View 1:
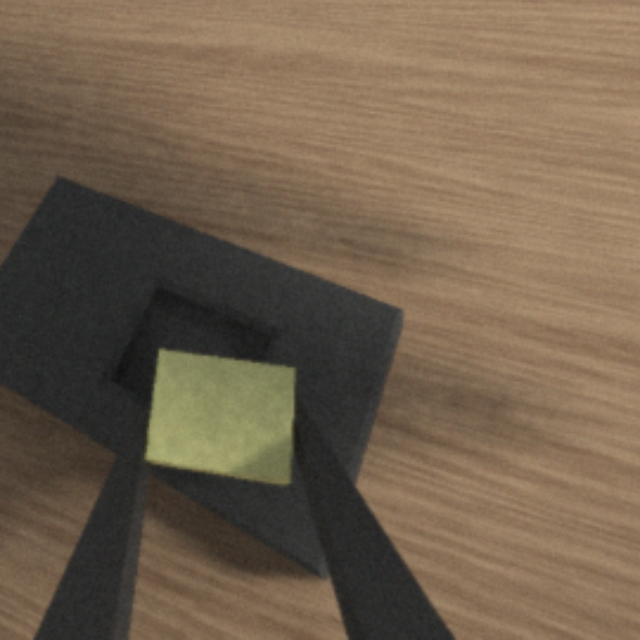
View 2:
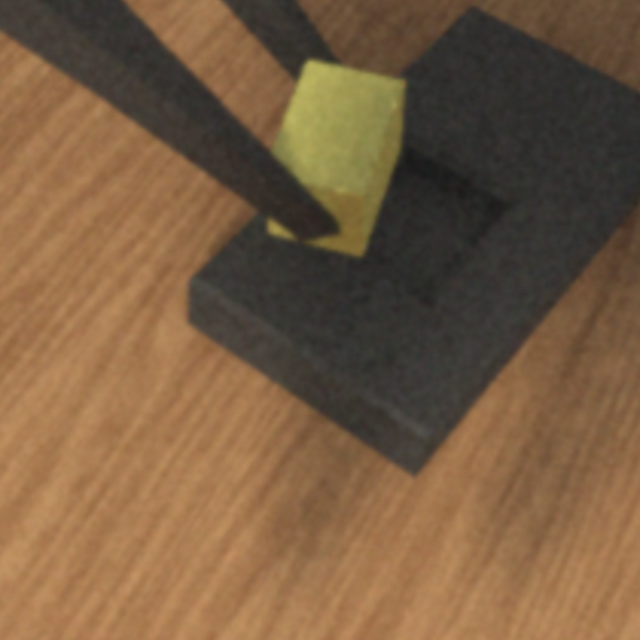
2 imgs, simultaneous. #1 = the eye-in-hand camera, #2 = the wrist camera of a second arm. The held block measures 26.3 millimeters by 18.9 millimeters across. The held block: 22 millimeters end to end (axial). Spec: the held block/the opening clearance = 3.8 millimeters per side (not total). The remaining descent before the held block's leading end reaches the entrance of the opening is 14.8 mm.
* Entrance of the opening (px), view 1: (189, 356)
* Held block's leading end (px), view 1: (222, 422)
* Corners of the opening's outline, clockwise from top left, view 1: (155, 282), (272, 334), (228, 444), (107, 378)
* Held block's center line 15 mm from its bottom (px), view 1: (221, 416)
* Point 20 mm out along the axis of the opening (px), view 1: (170, 332)
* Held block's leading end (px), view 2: (335, 190)
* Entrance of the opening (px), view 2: (417, 214)
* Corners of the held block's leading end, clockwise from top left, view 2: (310, 126), (400, 147), (362, 257), (269, 233)
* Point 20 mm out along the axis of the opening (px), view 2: (435, 149)
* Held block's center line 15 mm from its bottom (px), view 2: (334, 146)
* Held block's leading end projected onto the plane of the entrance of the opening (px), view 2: (327, 237)
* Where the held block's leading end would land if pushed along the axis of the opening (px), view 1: (233, 435)

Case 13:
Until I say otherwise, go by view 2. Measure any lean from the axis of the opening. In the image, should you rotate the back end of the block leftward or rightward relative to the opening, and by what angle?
Rightward, 5°

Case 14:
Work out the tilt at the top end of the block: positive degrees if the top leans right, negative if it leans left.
-5°

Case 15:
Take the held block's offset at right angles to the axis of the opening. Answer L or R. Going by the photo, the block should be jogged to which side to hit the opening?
R

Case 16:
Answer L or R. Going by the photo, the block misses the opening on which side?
L

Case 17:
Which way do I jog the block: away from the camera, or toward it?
away

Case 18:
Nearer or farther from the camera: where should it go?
farther

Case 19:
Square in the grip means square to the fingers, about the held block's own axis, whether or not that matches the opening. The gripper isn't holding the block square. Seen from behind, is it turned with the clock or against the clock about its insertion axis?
It's turned with the clock.

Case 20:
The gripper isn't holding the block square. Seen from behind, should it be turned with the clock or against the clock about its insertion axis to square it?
It should be turned against the clock.

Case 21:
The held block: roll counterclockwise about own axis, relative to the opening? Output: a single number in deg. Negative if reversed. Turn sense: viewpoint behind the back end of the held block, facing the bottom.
+19

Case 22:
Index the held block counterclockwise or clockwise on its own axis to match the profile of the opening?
Clockwise

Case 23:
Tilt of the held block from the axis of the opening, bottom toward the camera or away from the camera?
Away

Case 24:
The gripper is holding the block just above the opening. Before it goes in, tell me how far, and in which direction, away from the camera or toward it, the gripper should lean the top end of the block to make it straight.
10 degrees, away from the camera

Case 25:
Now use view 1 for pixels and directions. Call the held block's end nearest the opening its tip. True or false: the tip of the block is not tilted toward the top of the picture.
False

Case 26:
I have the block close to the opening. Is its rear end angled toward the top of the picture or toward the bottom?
Bottom

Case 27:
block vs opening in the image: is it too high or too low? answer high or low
low

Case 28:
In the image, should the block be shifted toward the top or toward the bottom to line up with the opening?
Toward the top
